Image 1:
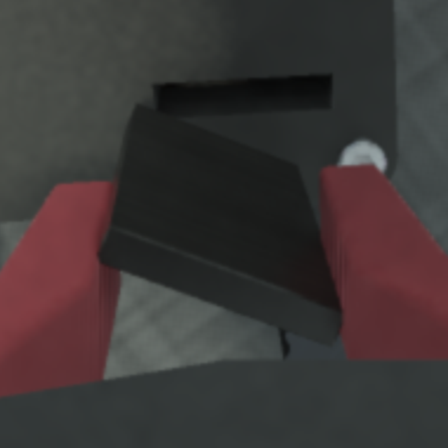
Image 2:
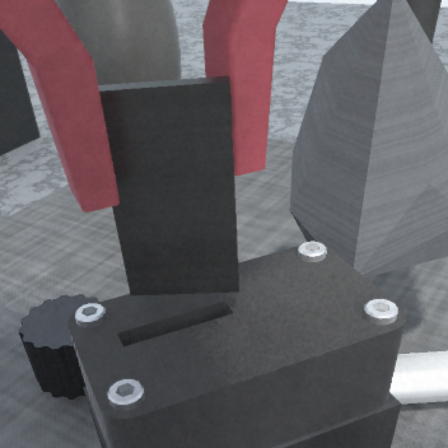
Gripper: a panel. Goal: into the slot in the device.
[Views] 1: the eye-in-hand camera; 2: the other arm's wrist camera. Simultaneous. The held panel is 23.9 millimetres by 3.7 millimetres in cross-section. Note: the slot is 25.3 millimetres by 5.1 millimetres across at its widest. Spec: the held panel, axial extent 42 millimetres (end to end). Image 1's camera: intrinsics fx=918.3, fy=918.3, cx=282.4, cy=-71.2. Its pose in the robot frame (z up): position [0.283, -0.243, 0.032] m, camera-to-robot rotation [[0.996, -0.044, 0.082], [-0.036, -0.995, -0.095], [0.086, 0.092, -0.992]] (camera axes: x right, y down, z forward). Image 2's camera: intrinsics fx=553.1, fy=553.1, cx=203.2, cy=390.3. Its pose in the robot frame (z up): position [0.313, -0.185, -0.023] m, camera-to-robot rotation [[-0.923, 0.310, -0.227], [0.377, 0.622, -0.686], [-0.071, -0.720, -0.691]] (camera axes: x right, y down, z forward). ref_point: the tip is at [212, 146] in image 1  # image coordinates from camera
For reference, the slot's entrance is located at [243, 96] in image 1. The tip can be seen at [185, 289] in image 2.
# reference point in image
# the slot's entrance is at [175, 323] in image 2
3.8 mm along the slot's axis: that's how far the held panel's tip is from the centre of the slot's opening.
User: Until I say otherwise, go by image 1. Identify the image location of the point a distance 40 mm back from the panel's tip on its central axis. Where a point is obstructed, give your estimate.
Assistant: [222, 280]

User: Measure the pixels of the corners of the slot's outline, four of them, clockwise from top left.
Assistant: [152, 83], [332, 73], [333, 108], [154, 119]

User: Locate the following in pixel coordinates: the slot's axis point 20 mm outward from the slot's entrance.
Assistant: [251, 142]

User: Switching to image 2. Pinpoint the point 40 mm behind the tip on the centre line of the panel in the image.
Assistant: [160, 93]

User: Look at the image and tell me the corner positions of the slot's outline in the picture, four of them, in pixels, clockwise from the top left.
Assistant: [116, 333], [224, 301], [233, 313], [123, 346]

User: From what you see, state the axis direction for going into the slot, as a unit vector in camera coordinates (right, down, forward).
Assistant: [0.07, 0.72, 0.69]

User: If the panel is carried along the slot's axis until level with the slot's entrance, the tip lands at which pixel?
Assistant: [186, 304]

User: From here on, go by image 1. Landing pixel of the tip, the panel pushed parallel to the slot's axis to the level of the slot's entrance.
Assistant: [212, 137]

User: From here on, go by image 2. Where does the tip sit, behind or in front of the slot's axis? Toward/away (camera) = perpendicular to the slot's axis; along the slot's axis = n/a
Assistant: behind

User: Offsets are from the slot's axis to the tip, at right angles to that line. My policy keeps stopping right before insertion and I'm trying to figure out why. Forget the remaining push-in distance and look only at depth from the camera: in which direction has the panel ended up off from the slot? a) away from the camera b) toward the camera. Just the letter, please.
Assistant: a

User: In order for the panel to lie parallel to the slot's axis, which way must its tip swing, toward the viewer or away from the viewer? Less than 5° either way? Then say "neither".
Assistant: neither

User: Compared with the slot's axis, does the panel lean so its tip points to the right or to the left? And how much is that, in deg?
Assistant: right, 0.6°

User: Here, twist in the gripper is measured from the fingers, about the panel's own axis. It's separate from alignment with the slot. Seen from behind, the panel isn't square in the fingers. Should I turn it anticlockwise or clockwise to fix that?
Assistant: anticlockwise

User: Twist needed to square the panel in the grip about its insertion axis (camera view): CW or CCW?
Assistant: CCW

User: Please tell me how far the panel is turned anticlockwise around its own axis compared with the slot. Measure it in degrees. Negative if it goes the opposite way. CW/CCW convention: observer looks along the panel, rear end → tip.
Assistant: -25.3

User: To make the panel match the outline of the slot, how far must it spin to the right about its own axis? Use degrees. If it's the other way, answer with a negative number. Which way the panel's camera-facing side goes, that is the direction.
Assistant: 25.3

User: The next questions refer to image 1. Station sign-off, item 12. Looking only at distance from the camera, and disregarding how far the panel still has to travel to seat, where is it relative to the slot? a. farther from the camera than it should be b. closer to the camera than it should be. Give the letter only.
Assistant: a
